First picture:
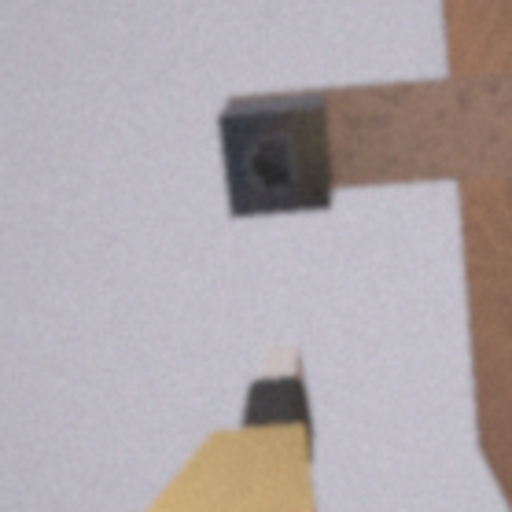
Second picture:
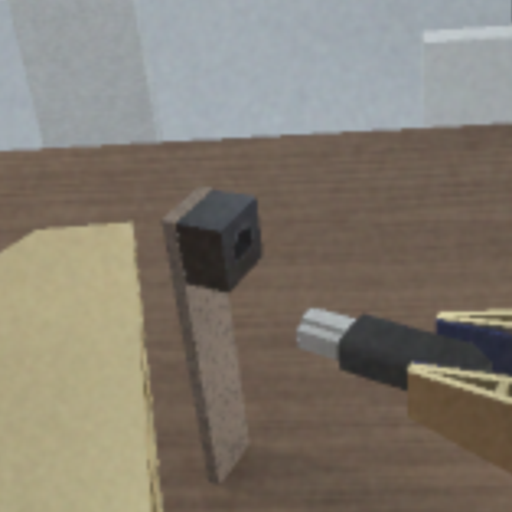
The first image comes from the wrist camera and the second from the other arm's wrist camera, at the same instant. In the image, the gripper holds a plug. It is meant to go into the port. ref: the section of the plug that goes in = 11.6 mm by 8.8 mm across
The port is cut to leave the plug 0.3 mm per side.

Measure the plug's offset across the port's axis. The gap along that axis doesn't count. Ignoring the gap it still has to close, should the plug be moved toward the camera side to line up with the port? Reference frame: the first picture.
Yes
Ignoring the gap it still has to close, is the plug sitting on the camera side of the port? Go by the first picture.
No
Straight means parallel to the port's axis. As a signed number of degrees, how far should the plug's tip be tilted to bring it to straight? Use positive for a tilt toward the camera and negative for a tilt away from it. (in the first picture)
-7°
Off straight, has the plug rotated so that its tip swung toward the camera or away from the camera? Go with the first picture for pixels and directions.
Toward the camera
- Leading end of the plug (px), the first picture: (287, 367)
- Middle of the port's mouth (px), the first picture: (274, 163)
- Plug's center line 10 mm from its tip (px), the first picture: (283, 395)
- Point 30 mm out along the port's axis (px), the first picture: (261, 202)
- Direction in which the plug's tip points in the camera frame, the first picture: [-0.05, -0.52, 0.85]
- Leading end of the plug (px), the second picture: (307, 327)
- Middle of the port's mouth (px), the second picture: (243, 244)
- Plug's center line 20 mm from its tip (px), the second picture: (367, 345)
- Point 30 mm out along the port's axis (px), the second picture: (322, 259)
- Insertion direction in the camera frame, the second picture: [-0.88, -0.16, 0.44]
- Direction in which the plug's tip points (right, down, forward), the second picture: [-0.82, -0.20, 0.53]
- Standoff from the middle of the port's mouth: 0.040 m
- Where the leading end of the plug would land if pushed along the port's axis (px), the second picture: (193, 301)
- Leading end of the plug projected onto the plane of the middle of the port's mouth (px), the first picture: (298, 292)
